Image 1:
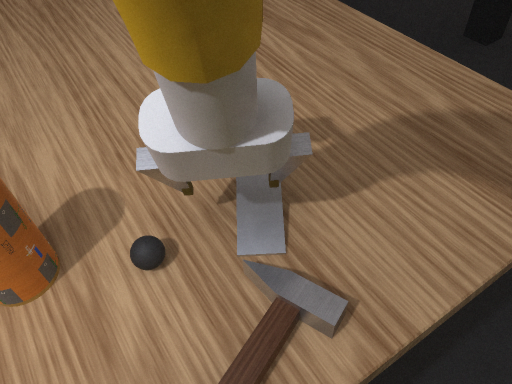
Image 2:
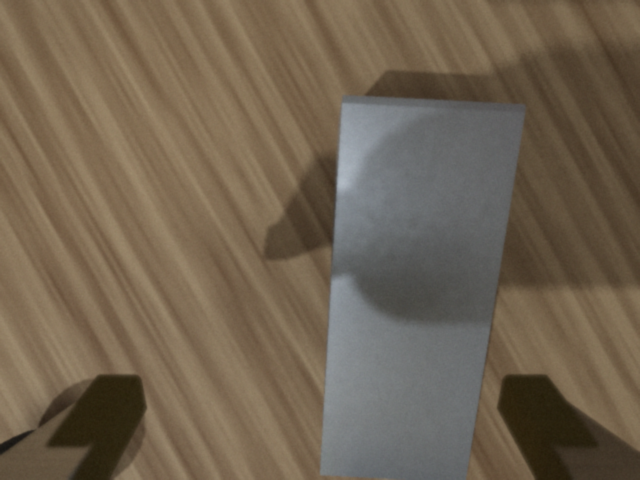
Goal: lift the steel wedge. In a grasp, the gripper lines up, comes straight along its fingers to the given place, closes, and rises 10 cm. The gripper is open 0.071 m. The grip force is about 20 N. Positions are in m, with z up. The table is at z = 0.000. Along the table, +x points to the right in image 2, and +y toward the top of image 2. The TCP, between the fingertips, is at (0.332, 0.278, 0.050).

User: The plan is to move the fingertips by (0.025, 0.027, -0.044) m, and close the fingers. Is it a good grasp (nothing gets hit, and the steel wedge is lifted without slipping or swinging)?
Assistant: Yes.

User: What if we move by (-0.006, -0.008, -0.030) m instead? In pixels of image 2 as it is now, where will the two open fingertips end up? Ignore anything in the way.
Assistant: (171, 380) and (430, 380)

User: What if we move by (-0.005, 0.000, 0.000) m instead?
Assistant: (118, 392) and (471, 392)
